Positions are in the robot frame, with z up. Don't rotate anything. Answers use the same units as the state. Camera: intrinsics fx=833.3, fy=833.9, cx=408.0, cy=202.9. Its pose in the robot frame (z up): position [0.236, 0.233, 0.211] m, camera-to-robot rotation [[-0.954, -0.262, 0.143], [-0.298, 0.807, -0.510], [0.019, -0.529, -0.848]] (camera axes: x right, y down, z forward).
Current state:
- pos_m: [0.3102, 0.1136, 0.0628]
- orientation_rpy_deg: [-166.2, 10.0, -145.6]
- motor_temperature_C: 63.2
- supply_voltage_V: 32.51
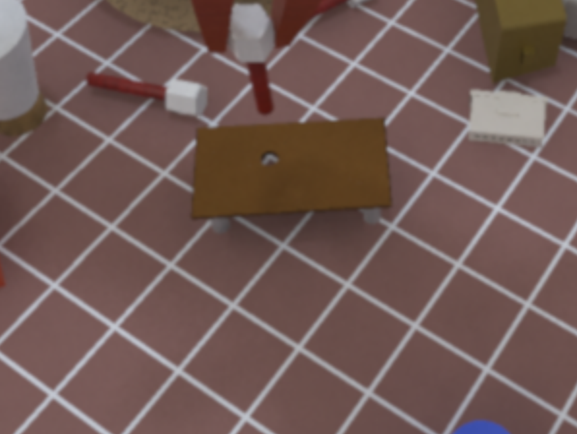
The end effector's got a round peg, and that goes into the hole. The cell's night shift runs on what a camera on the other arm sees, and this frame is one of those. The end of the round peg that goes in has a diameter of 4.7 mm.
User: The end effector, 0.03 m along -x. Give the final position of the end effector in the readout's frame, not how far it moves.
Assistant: [0.2802, 0.1136, 0.0628]
